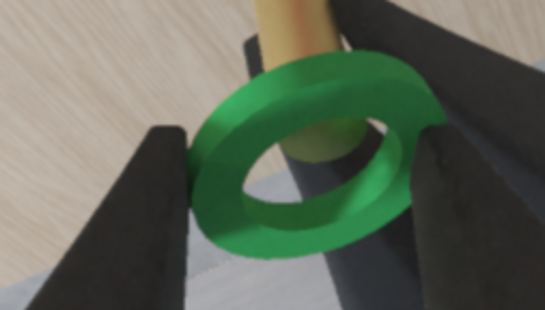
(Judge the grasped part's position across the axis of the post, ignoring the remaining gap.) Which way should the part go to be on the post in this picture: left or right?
right
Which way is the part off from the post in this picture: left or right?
left
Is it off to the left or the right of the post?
left
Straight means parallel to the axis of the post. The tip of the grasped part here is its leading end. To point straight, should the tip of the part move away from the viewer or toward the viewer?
away
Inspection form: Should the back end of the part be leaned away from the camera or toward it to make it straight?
The back end should be leaned 3° toward the camera.
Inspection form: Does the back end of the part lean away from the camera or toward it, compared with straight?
The back end leans 3° away from the camera.
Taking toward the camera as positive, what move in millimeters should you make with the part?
-3.0 mm
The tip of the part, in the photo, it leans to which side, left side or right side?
left
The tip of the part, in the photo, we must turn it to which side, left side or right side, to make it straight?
right
